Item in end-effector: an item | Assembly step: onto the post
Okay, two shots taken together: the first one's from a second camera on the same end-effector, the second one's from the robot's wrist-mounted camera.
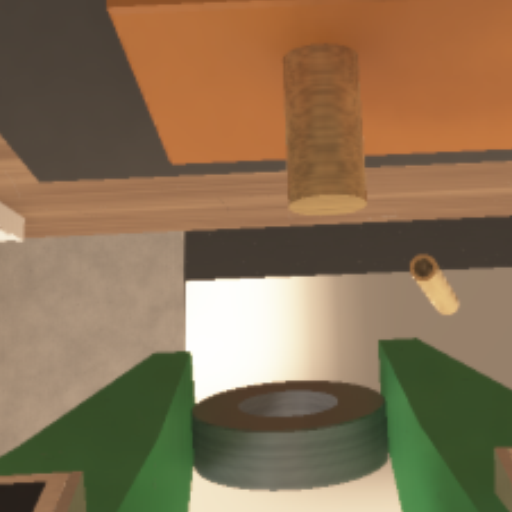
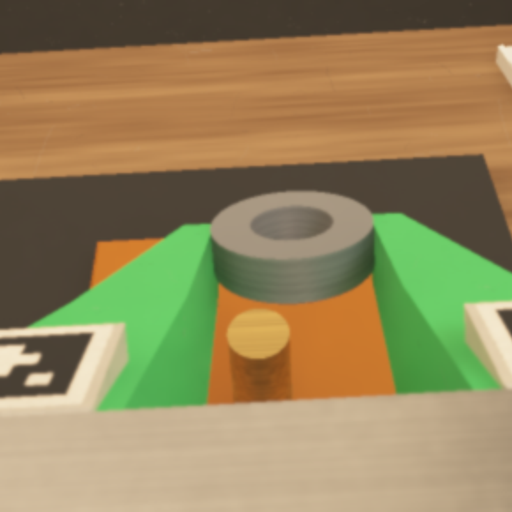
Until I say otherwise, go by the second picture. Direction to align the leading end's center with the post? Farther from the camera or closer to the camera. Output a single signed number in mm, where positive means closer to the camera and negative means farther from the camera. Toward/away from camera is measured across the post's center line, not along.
-13

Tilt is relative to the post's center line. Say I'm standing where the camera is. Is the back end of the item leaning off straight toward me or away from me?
Away

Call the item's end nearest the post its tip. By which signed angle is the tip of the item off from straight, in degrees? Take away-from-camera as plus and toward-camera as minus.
-20°

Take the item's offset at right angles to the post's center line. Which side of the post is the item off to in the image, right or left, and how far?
Right, 7 mm

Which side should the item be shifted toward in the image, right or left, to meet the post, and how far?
Left, 7 mm

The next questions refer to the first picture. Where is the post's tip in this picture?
[327, 205]

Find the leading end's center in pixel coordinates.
[288, 403]

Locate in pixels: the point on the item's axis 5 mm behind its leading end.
[290, 437]

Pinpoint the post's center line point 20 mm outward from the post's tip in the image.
[334, 326]

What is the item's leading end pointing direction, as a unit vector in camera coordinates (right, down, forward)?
[-0.06, -1.00, -0.04]

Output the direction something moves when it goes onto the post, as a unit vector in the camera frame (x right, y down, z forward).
[-0.03, -0.95, 0.30]

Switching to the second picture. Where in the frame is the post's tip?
[258, 333]

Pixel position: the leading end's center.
[294, 265]

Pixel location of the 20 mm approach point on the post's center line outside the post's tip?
[253, 264]

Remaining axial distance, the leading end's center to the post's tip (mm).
33 mm

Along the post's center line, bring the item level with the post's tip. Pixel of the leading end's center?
[298, 384]

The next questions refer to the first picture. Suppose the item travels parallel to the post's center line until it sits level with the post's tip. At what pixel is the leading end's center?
[279, 185]

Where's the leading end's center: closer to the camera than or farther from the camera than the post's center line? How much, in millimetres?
closer, 13 mm

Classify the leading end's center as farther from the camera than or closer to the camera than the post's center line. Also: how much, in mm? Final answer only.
closer, 13 mm
